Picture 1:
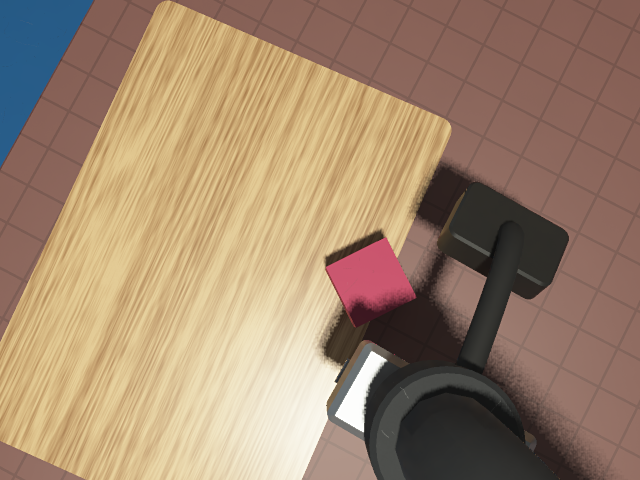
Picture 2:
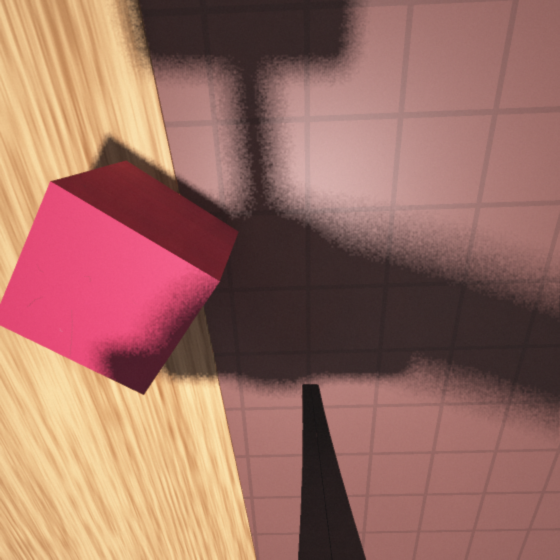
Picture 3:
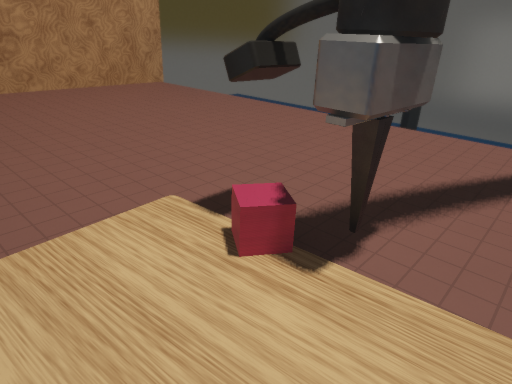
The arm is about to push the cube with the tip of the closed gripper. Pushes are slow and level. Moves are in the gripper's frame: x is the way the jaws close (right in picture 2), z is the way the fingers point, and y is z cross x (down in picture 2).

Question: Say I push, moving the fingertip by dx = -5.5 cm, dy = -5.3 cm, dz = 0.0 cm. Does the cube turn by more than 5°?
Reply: No.

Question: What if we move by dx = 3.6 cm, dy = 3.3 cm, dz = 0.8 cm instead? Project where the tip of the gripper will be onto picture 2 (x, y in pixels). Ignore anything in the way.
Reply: [381, 432]

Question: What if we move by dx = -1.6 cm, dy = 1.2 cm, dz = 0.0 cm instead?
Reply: [271, 409]
